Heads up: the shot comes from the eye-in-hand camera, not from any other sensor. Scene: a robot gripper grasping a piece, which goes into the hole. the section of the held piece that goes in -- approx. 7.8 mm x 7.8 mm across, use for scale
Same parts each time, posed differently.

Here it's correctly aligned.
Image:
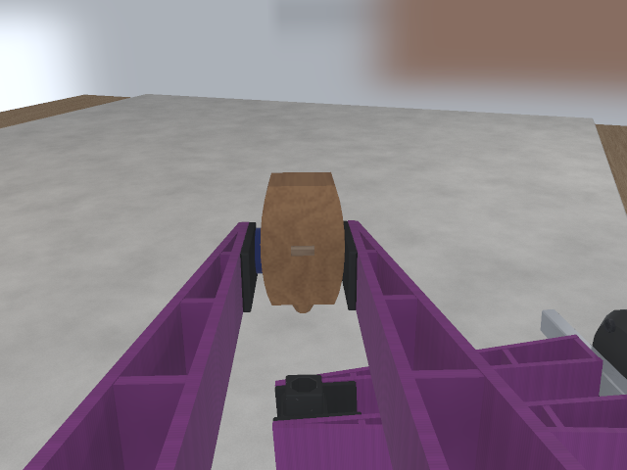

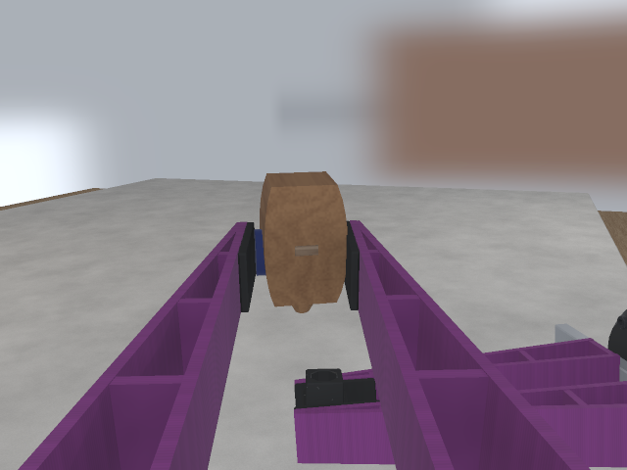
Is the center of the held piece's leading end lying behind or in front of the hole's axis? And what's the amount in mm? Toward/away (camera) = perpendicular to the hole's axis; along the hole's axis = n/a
in front, 6 mm

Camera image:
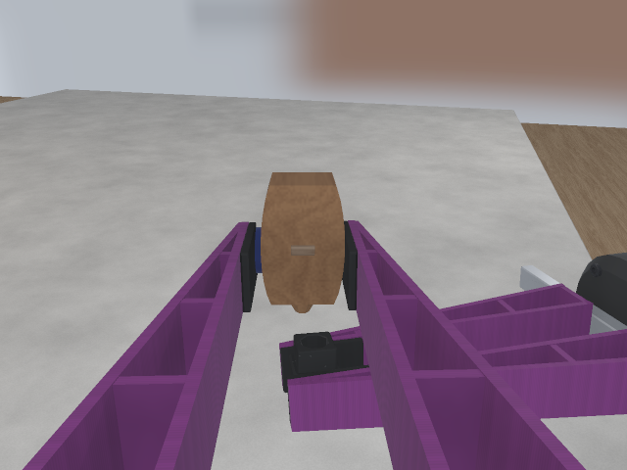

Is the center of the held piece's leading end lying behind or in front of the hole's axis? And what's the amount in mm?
behind, 1 mm

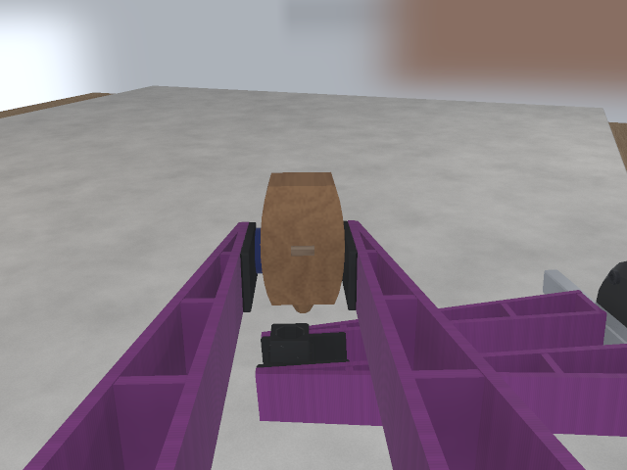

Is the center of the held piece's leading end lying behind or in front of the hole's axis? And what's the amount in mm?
behind, 2 mm

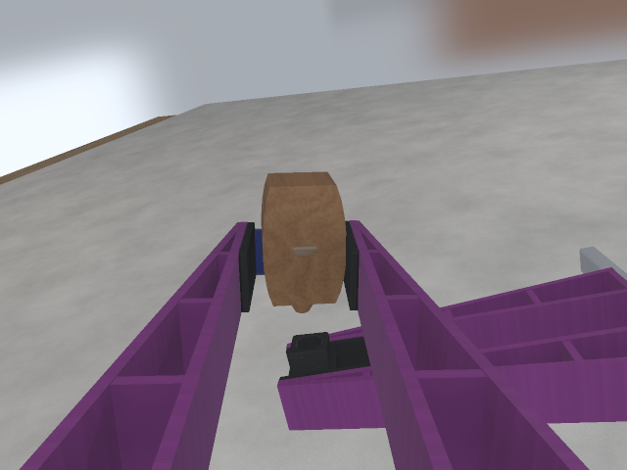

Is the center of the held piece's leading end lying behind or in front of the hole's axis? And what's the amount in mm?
in front, 1 mm

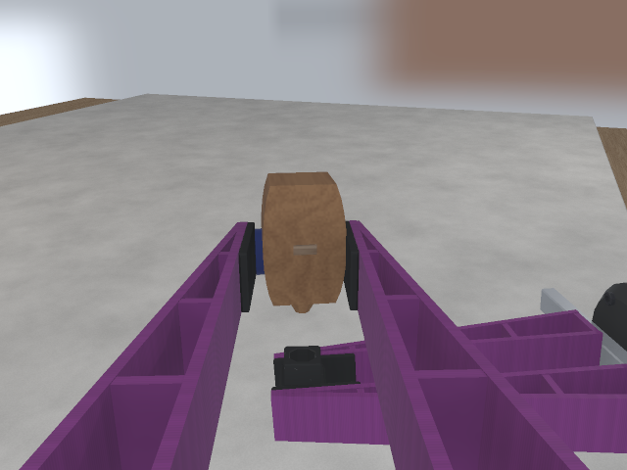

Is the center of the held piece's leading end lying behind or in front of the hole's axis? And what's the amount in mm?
in front, 3 mm

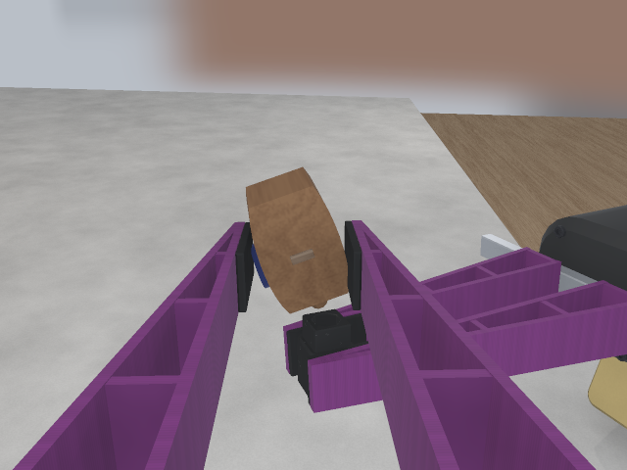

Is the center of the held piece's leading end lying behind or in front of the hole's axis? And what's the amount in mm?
behind, 4 mm
